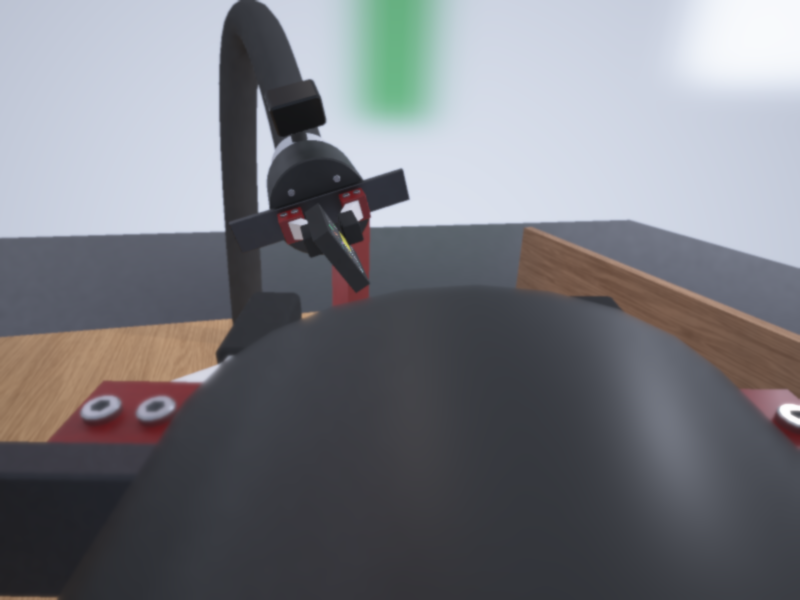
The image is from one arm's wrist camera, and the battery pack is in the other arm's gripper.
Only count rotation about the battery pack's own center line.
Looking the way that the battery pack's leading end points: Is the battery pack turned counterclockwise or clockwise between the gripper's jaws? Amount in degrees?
clockwise, 19°
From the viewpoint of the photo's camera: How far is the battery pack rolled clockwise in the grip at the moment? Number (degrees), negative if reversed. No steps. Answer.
-19
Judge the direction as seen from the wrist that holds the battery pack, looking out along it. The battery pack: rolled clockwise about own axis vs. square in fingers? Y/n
yes
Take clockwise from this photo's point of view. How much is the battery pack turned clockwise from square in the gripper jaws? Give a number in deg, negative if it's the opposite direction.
-19
